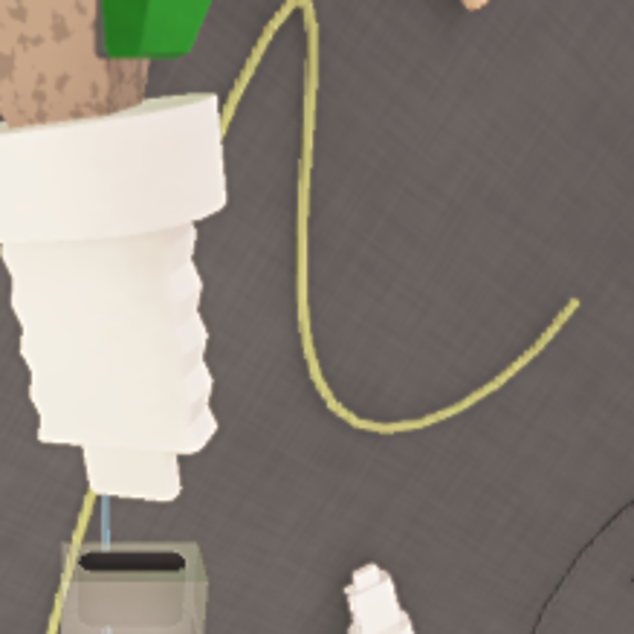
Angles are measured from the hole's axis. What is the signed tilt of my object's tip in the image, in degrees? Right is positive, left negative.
9.8°
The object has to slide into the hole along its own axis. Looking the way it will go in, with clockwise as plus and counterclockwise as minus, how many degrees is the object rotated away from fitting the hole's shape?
+28.4°
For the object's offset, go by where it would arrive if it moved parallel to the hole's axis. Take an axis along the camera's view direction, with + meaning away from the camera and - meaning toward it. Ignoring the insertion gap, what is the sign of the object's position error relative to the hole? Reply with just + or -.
+
